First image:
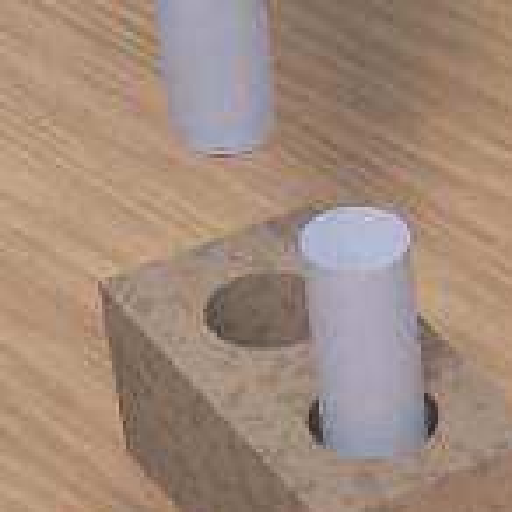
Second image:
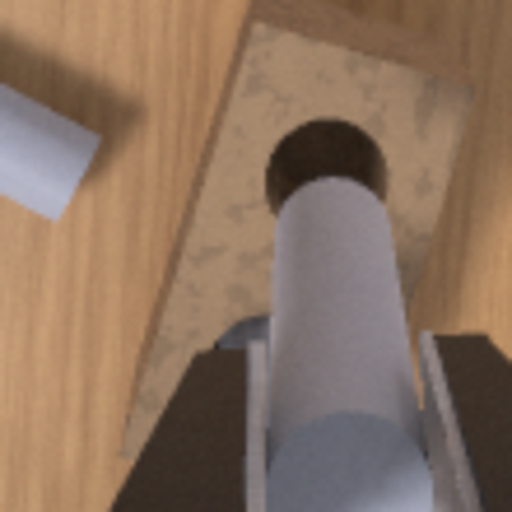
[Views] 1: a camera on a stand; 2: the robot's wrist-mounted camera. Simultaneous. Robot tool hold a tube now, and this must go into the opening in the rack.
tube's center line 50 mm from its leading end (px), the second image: [345, 442]
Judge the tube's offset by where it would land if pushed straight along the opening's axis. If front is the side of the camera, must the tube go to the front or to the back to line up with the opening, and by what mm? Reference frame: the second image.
To the back, 3.6 mm.
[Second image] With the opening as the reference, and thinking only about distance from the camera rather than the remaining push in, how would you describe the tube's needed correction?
Further from the camera
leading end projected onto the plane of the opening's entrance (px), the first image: [248, 303]
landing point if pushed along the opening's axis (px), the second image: [321, 158]
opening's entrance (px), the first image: [268, 309]
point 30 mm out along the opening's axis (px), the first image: [248, 145]
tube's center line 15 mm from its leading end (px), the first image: [214, 42]
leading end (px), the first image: [225, 127]
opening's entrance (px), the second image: [326, 181]
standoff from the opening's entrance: 31.9 mm
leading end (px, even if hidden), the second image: [332, 233]
